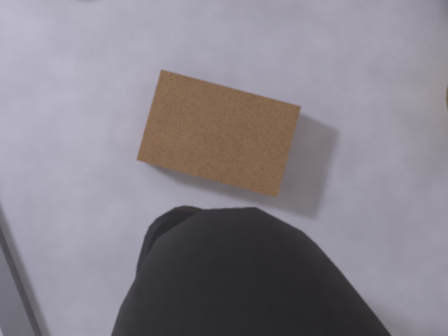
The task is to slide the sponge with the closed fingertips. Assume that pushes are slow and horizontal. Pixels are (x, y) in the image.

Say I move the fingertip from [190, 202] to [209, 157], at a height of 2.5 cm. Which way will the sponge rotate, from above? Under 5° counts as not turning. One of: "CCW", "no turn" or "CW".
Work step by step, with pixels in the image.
In the image, it goes mostly up.
The center of mass is at [219, 134].
The push's line passes through the center of mass.
Pushing up, through the center of mass, slides it with almost no turn.
Answer: no turn
